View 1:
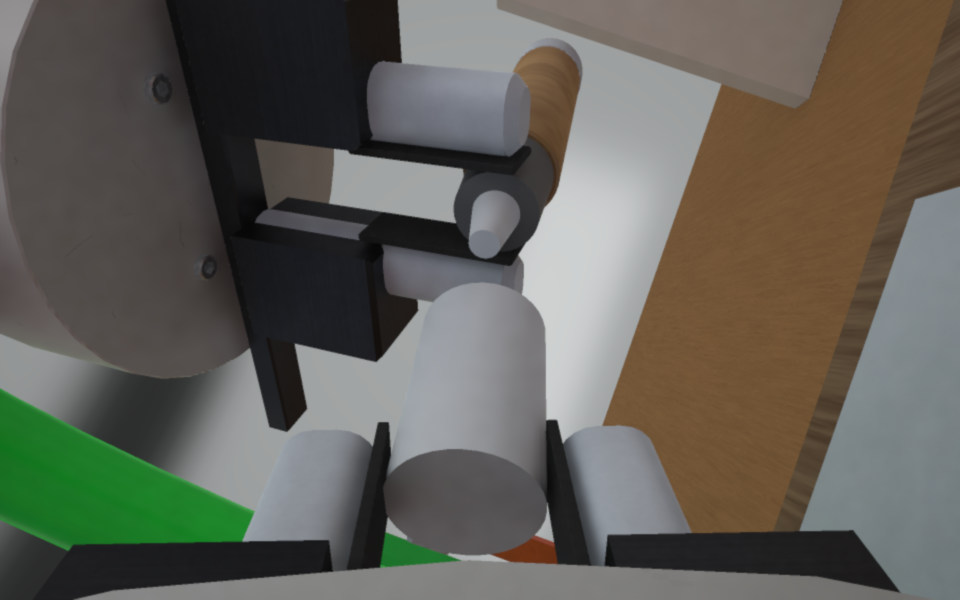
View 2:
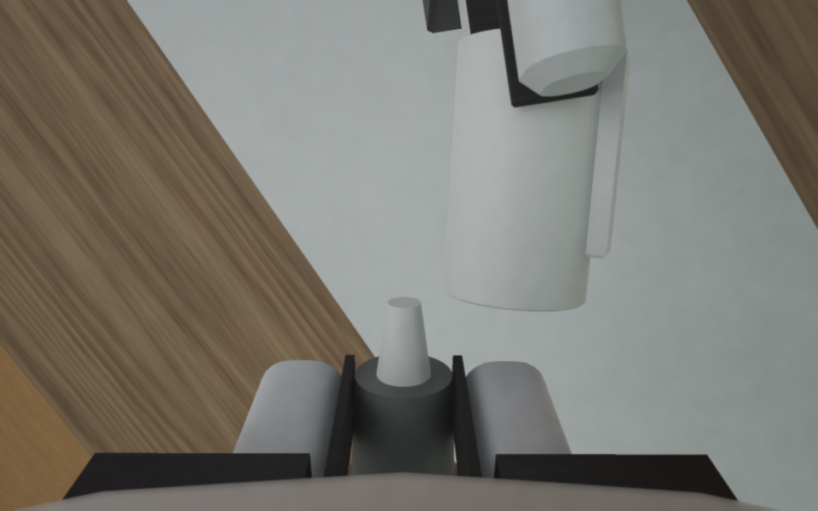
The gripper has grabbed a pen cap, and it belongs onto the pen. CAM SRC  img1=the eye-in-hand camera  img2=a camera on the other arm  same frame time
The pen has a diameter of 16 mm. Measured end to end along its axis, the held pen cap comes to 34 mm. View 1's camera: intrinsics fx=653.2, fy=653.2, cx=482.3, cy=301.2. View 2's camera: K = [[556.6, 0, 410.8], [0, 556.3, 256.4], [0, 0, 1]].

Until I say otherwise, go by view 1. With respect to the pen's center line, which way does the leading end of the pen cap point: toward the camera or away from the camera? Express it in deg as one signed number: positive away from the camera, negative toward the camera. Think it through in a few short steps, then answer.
If it were straight, the pen cap would be seen about 37° from end-on
It's seen about 38° from end-on
Its rear end leans 38 - 37 = 1° away from the camera, so its leading end points toward the camera
So: -1

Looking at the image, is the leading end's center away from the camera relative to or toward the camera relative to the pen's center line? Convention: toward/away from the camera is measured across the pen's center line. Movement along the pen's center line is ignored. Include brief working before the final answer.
View 1: leading end at (484, 332), pen at (484, 244)
View 2: leading end at (513, 294), pen at (404, 302)
Let g be the gap along the axis, d the offset away from view 1's camera, and s the offset to the right in view 1
s ≈ 4.4 mm
In view 1 it looks 13.3 mm out along the axis: 0.49 g + 0.87 d - 0.04 s = 13.3
In view 2 it looks 1.2 mm out along the axis: 0.94 g - 0.09 d + 0.32 s = 1.2
Solving: g = 1.2 mm, d = 14.8 mm
So: away

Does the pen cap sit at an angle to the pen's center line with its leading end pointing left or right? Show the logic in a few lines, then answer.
Leading end at (484, 332)
30 mm back along its center line: (466, 481)
If it were straight, that would be at (441, 472)
The difference has a component of 27.2 px right
At about 8.07 px/mm, that's 27.2 / 8.07 = 3.4 mm
Its rear end leans asin(3.4 / 30) = 7° that way, so its leading end points left
So: left

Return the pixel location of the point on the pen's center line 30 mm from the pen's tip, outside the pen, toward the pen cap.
(437, 367)

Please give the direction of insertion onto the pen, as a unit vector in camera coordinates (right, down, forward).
[0.18, -0.53, 0.83]

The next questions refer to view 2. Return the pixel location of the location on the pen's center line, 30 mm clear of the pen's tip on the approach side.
(405, 80)

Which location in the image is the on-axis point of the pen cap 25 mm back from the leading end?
(527, 114)

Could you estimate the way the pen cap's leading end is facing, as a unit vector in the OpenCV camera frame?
[-0.05, 0.99, 0.15]

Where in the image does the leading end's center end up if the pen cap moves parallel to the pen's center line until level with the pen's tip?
(512, 302)

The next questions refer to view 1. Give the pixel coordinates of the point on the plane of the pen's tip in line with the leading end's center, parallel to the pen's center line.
(485, 328)

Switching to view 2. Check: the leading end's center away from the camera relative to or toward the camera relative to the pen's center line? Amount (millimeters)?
away, 1.8 mm

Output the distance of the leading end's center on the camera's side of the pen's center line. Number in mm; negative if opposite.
-1.8

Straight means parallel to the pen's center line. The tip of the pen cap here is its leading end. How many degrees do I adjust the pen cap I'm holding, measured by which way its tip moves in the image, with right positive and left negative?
2°
